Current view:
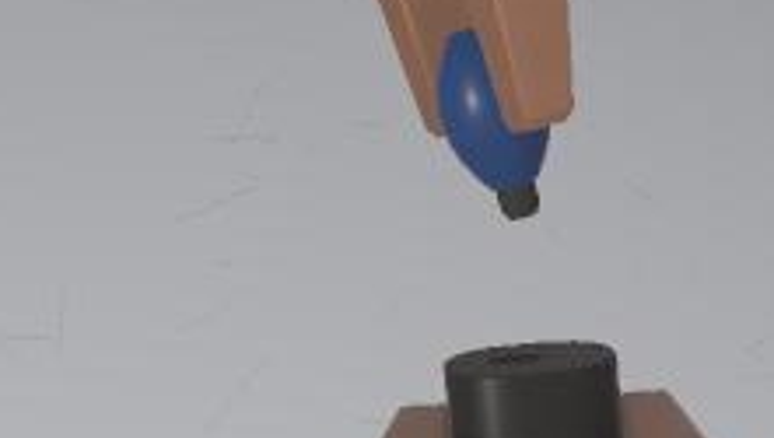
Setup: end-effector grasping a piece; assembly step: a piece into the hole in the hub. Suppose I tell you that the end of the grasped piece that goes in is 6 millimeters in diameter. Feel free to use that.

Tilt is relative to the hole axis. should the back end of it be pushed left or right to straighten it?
right

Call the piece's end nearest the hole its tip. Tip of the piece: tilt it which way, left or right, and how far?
11° to the left

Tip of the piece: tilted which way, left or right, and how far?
11° to the right

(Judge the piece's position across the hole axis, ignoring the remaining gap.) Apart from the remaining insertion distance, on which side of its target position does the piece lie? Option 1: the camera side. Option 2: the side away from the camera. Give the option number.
2

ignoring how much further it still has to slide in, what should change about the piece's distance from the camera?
make it closer

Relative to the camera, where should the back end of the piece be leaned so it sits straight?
Away from the camera

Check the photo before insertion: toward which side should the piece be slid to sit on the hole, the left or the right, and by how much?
The left, 2.5 mm
